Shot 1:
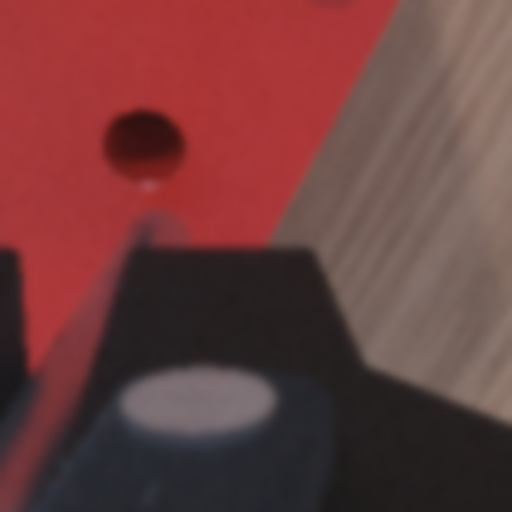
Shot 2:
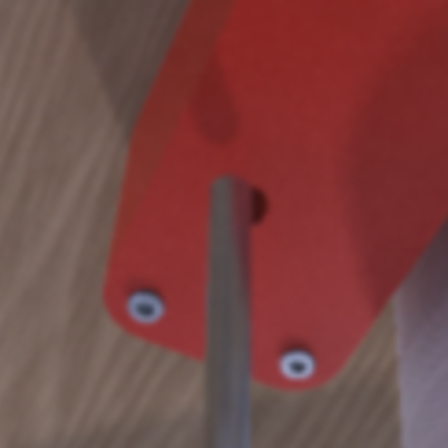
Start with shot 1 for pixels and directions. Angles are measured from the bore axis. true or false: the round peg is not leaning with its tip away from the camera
false
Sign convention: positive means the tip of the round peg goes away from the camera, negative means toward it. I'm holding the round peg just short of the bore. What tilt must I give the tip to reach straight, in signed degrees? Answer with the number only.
-17
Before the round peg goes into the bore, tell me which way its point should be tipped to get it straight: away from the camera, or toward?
Toward
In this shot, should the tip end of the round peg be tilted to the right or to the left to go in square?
It should be tilted to the left.
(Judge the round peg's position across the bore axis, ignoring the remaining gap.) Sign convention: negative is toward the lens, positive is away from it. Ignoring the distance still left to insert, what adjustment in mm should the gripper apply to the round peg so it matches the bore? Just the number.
-4.7
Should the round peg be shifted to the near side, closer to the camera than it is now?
Yes
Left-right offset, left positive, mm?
-2.0 mm
